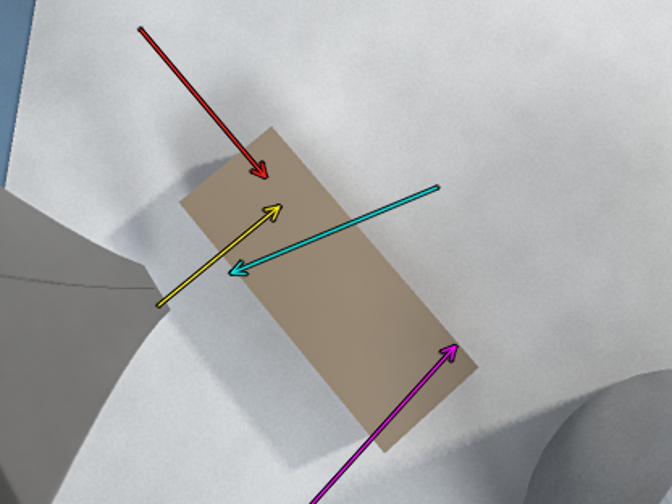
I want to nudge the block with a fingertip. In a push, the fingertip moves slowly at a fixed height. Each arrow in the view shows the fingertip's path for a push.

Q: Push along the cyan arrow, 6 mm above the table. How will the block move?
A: It slides, and turns counterclockwise by about 35° (seen from above).
